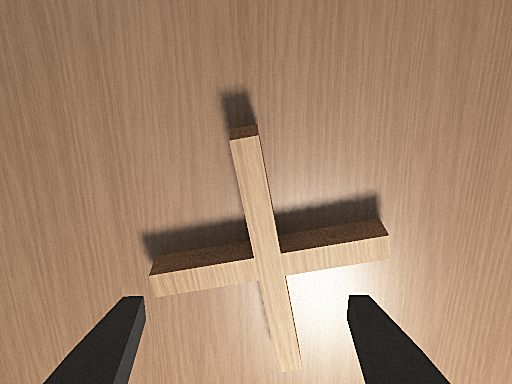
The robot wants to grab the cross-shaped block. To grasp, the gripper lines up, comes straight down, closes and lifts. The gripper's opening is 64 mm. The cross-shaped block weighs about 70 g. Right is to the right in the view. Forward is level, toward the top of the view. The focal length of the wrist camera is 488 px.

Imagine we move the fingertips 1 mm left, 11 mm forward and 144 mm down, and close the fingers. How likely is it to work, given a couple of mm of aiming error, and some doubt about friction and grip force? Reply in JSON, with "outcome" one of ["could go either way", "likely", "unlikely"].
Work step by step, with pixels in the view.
Open fingertips: (189, 139) and (300, 139)
Their height above the table: 11 mm
Way in: clear.
The fingers overlap it by 12 mm from their tips.
Width at the pads: 17 mm
Once gripped, the pads press on it about 5° from head-on.
Weight: about 70 g
Center of mass: (268, 257), 81 mm horizontally from the middle of where it's gripped
The pads can hold that.
Answer: {"outcome": "likely"}
